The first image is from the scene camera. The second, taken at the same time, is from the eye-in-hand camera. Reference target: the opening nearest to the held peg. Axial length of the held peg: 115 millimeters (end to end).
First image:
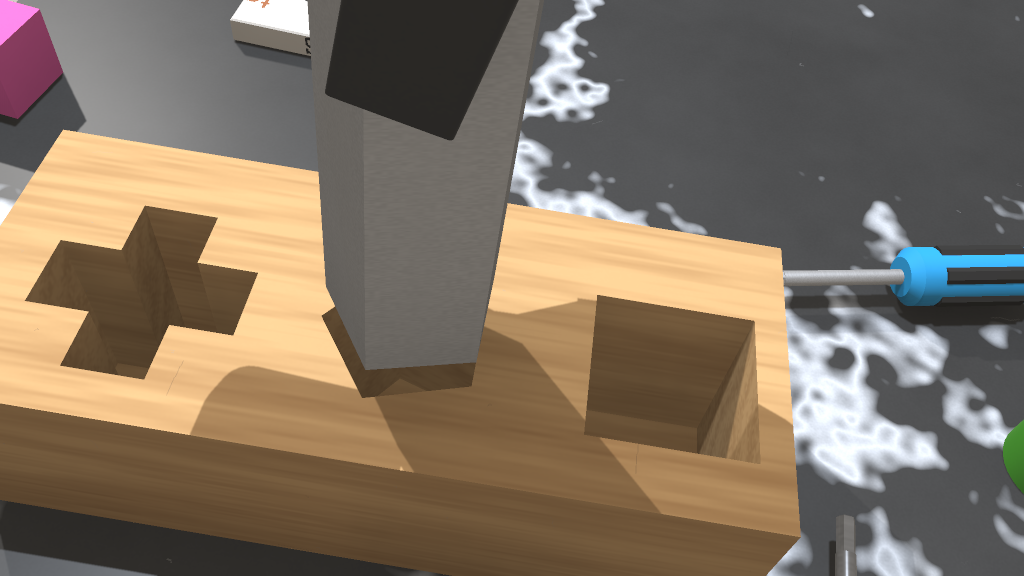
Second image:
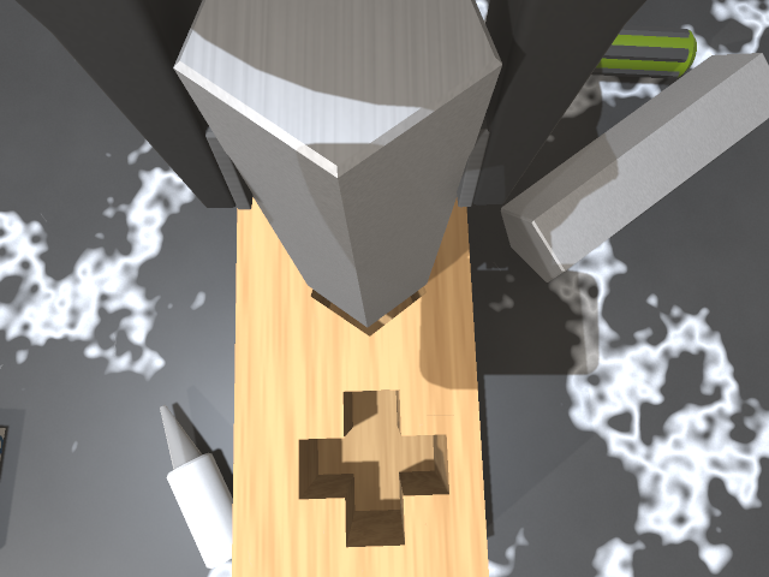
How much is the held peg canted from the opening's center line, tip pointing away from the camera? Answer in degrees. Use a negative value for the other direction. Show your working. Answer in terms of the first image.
If it were straight, the held peg would be seen about 36° from end-on
It's seen about 36° from end-on
Its tail end leans 36 - 36 = 0°
Answer: 0

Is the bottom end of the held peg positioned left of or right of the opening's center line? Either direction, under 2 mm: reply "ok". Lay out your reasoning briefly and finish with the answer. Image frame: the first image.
Tip at [414, 306], opening at [408, 330]
Gap along the axis ≈ 9.4 mm
Pushed straight in, it lands at [413, 331]
Its miss has a component of 4.7 px right
Scale that way ≈ 4.5 px/mm
Offset = 4.7 / 4.5 = 1.0 mm
Answer: ok

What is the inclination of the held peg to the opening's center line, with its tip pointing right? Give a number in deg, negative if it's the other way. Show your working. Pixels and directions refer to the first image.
Tip at [414, 306]
30 mm back along its center line: [420, 214]
If it were straight, that would be at [415, 213]
The difference has a component of 4.6 px right
At about 5.32 px/mm, that's 4.6 / 5.32 = 0.9 mm
Its tail end leans asin(0.9 / 30) = 2° that way, so its tip points left
Answer: -2

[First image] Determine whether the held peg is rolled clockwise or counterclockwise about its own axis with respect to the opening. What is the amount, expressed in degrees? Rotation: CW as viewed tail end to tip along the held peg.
1° clockwise
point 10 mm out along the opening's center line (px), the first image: [409, 303]
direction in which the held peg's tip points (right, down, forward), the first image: [-0.12, 0.60, 0.79]
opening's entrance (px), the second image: [368, 276]
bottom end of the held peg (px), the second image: [367, 266]
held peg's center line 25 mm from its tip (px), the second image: [364, 243]
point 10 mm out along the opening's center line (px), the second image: [367, 269]
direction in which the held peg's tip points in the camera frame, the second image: [0.00, 0.21, 0.98]
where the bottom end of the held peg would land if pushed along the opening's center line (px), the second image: [368, 272]
